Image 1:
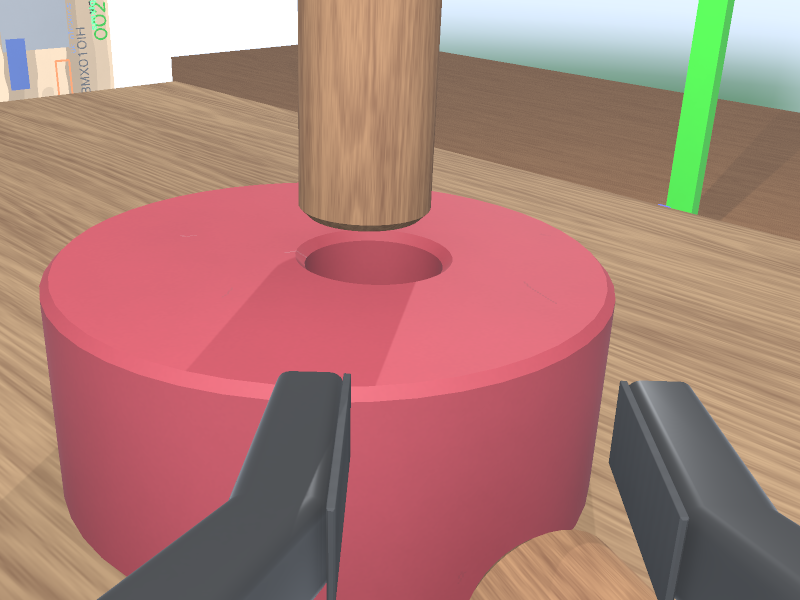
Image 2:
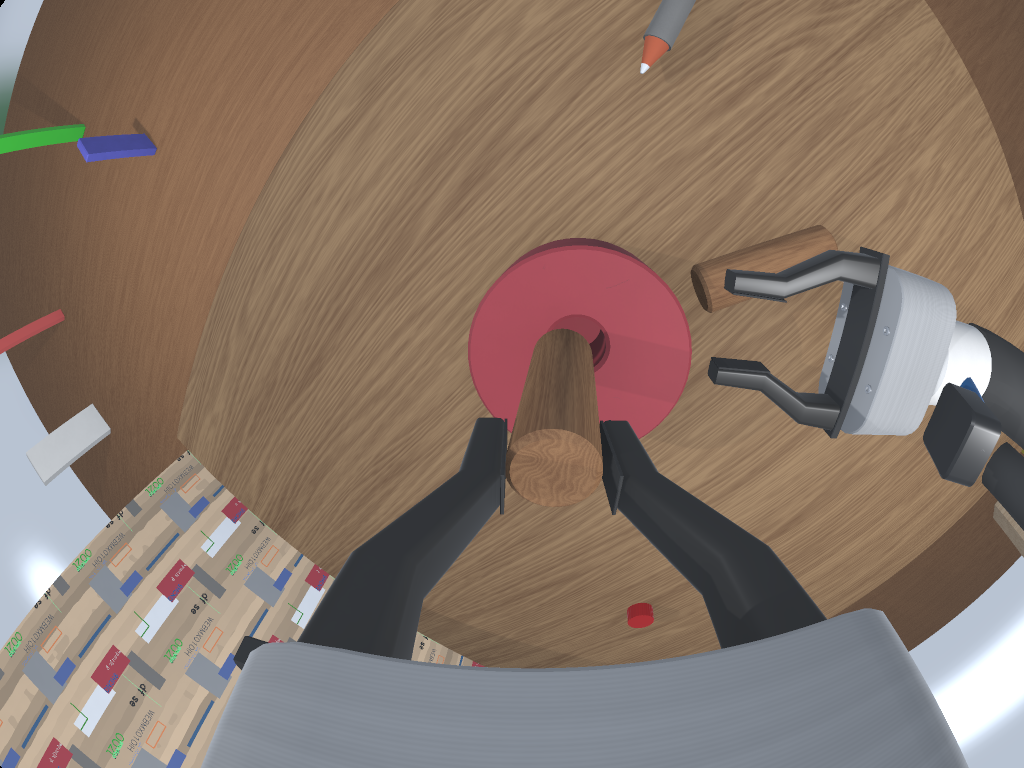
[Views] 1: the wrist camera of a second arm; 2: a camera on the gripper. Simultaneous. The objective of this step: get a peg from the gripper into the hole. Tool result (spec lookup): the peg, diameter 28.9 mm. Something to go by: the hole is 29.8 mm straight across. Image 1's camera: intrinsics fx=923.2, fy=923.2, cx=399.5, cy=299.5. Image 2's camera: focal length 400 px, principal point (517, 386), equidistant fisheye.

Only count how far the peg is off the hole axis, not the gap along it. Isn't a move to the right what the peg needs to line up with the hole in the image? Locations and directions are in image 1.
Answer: Yes
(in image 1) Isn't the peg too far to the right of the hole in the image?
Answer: No
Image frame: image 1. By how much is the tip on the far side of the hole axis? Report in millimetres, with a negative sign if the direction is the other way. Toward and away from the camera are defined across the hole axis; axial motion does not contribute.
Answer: 6.9
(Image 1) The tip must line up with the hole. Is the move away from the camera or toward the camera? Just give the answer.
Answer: Toward
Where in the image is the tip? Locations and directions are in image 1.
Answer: (364, 213)
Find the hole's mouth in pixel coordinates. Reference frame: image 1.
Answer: (374, 255)
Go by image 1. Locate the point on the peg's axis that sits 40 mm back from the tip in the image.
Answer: (369, 23)
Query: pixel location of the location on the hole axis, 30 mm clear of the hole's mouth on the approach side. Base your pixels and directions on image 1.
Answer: (378, 116)
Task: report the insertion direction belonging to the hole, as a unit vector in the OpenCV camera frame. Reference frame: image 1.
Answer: [-0.04, 0.92, 0.39]
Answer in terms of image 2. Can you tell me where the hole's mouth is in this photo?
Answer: (576, 346)
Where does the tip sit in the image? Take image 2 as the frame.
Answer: (562, 355)
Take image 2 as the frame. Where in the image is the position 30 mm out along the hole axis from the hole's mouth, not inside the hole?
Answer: (577, 370)
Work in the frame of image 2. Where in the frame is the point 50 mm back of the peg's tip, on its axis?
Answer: (558, 404)
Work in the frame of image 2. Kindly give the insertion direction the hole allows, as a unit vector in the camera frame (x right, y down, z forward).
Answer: [0.13, -0.44, 0.89]
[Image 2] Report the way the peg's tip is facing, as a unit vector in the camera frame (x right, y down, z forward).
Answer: [0.13, -0.44, 0.89]
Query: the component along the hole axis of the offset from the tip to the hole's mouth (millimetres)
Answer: 7.2 mm
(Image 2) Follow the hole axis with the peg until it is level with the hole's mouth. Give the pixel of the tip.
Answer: (563, 350)
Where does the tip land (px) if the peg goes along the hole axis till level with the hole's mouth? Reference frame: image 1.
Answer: (363, 243)
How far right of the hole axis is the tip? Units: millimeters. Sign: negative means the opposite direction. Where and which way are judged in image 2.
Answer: -6.9
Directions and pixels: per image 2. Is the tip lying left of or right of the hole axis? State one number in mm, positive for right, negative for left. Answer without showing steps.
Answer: -6.9
